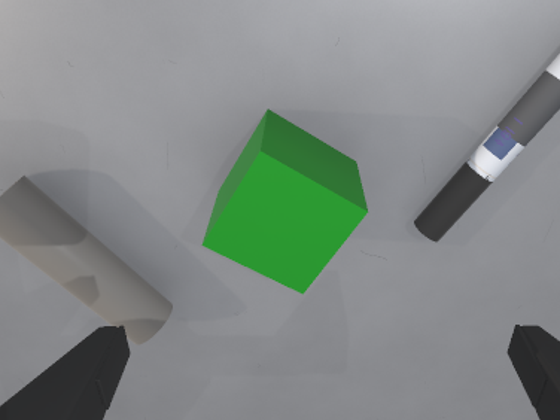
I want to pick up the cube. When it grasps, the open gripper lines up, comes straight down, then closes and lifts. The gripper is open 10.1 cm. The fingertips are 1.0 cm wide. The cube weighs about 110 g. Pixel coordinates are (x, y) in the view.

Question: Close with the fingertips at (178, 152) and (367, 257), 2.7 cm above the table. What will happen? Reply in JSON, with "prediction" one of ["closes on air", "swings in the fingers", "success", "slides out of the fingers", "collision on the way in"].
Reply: {"prediction": "success"}
